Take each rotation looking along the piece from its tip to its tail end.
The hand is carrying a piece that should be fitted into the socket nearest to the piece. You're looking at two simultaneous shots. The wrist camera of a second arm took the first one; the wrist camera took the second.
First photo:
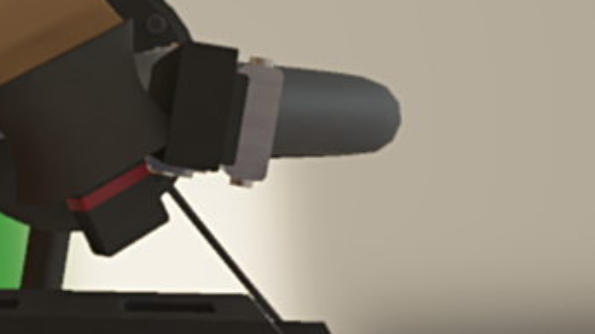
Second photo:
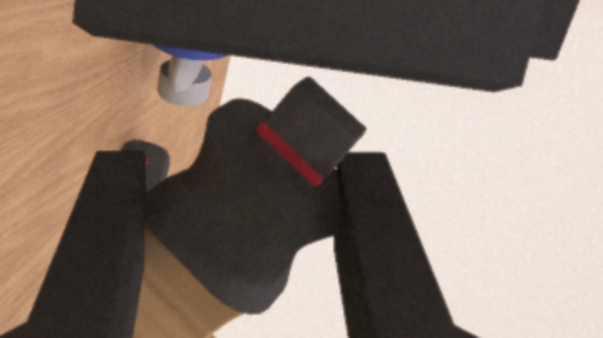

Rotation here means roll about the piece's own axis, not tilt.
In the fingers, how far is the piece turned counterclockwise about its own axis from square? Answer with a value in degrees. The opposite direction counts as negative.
-29
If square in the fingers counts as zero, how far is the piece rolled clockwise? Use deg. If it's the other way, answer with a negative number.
29
